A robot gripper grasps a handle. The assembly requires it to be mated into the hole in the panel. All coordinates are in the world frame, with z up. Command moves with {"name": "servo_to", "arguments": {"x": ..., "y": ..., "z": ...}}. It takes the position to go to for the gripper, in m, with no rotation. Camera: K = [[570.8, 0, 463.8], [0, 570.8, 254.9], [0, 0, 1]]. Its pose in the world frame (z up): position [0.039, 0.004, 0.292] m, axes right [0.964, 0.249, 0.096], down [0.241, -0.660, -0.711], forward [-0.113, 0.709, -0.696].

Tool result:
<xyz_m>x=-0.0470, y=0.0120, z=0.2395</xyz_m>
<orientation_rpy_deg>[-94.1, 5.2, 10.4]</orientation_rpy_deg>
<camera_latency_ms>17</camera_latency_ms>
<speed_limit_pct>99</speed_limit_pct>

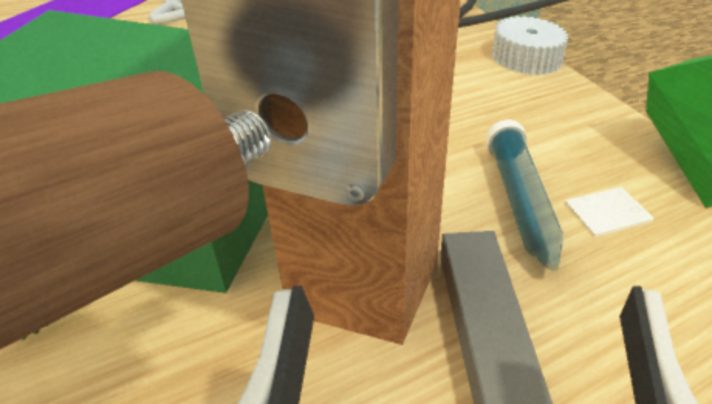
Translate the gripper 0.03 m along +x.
{"name": "servo_to", "arguments": {"x": -0.0170, "y": 0.0120, "z": 0.2395}}
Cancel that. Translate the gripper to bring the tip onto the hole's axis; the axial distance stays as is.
{"name": "servo_to", "arguments": {"x": -0.0435, "y": 0.0120, "z": 0.2406}}
